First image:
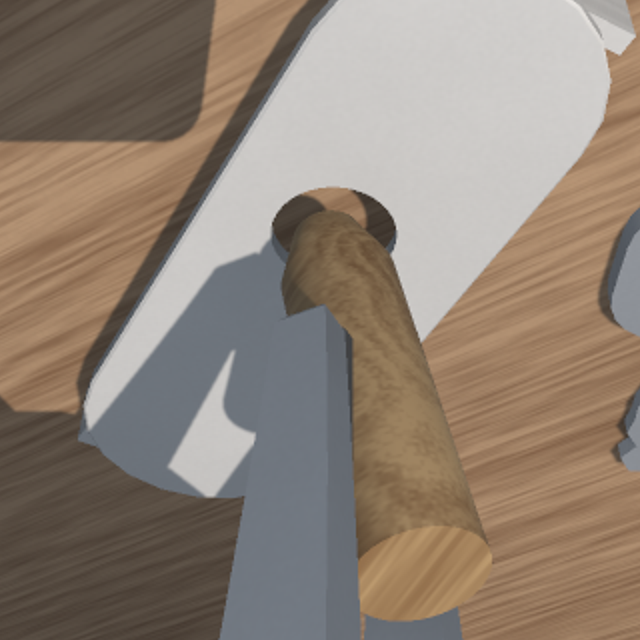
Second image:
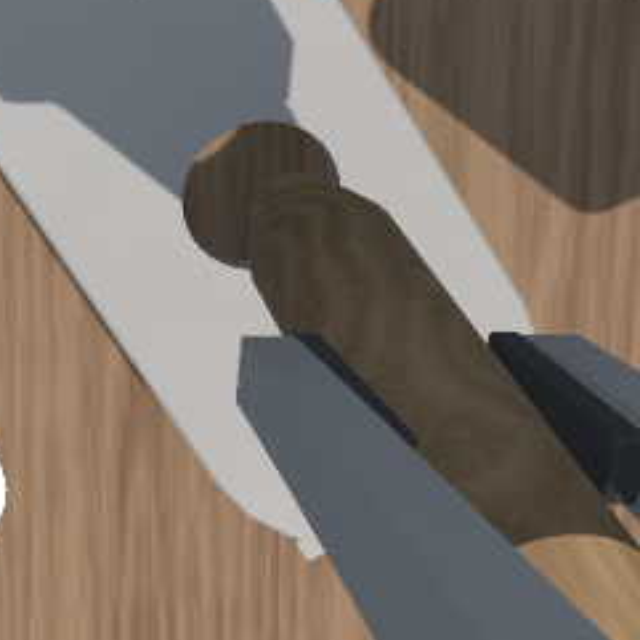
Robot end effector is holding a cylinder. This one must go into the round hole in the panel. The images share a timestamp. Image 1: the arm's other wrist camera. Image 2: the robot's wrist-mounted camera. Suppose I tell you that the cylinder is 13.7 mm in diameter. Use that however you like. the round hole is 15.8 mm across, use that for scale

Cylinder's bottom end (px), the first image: (326, 238)
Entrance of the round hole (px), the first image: (333, 235)
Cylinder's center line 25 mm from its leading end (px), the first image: (366, 380)
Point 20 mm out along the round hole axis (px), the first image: (331, 353)
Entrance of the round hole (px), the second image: (261, 196)
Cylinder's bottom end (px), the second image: (294, 208)
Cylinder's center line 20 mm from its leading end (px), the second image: (374, 332)
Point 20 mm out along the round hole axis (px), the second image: (348, 276)
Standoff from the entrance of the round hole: 2.8 mm
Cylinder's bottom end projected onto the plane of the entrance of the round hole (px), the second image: (282, 198)
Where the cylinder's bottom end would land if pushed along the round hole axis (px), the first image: (327, 223)
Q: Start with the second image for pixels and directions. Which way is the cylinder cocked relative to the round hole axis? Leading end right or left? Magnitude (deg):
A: 2° right
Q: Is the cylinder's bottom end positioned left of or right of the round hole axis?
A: Right
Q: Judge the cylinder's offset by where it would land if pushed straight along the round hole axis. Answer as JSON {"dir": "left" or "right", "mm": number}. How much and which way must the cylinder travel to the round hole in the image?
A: {"dir": "left", "mm": 2.2}
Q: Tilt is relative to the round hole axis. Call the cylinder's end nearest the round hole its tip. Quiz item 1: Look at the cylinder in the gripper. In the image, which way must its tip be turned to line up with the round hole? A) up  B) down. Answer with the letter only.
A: B
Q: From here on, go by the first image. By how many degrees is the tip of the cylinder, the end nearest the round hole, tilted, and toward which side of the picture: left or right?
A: 11° to the left
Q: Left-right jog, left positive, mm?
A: -0.8 mm
